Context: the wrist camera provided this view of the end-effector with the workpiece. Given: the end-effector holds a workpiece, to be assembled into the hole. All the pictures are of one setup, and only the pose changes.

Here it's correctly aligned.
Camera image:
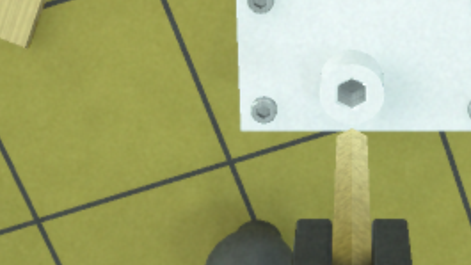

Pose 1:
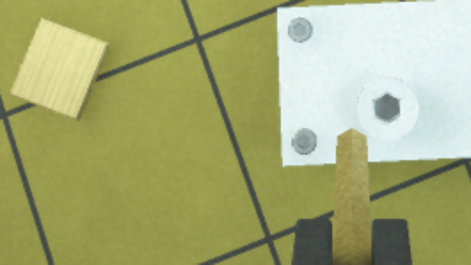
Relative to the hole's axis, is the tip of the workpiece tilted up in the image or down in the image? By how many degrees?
22 degrees up
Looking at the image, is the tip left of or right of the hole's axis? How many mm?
7.6 mm left
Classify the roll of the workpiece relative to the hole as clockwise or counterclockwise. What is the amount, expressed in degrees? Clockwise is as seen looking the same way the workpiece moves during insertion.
3 degrees clockwise
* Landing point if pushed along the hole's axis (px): (354, 125)

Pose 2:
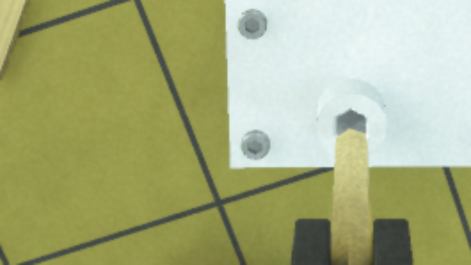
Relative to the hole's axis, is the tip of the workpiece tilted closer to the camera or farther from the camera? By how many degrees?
3 degrees closer
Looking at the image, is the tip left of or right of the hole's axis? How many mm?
0.0 mm
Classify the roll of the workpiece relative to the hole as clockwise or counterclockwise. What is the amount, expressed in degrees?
9 degrees counterclockwise
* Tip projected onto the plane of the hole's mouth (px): (351, 126)

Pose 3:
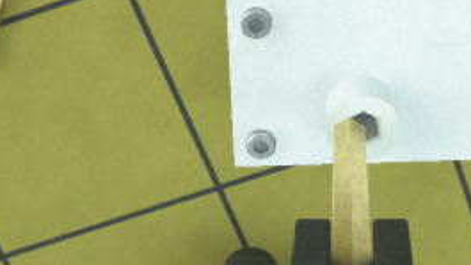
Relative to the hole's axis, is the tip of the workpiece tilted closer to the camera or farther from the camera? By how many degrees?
0 degrees
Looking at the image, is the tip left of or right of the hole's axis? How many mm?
2.8 mm left
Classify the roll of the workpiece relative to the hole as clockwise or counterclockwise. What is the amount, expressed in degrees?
4 degrees clockwise
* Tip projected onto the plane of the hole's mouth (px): (348, 131)

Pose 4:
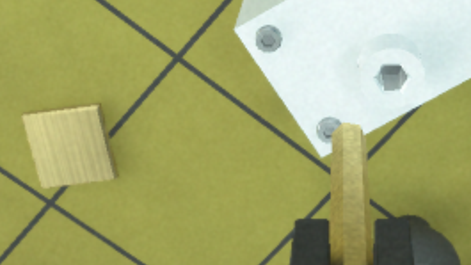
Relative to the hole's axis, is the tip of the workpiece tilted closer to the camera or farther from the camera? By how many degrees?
0 degrees
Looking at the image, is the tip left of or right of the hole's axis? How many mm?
9.8 mm left
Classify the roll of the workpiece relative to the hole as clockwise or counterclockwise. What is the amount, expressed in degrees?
11 degrees clockwise
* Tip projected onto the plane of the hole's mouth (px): (347, 86)

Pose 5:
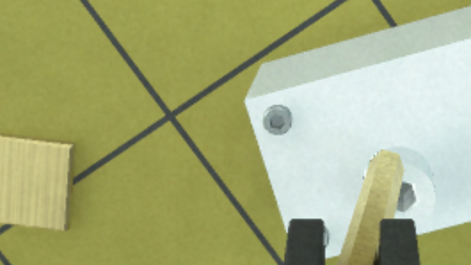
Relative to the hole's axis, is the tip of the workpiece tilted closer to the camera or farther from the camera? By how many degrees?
2 degrees farther
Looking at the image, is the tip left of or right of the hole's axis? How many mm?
2.0 mm left
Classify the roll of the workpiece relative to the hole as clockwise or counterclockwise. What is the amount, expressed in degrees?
1 degree counterclockwise
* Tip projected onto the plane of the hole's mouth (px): (387, 158)

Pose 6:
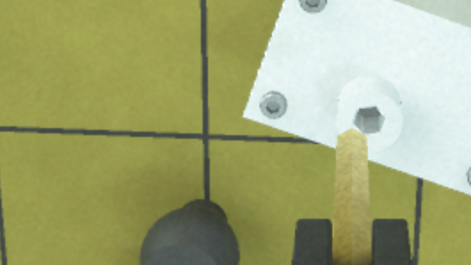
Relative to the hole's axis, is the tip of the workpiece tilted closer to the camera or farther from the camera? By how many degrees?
0 degrees
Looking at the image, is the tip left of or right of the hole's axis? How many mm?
3.4 mm left
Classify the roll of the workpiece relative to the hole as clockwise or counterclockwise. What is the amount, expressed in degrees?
20 degrees counterclockwise
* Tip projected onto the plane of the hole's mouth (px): (353, 103)

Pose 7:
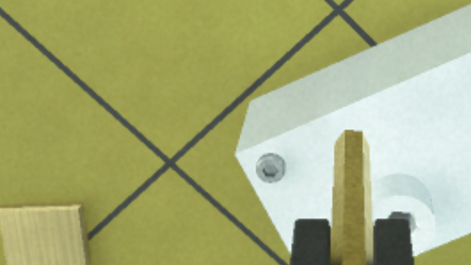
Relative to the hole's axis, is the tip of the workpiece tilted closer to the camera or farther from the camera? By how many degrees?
0 degrees
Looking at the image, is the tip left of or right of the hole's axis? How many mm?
8.4 mm left
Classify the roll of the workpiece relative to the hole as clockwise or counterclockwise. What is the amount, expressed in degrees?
1 degree clockwise
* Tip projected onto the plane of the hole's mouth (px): (352, 137)
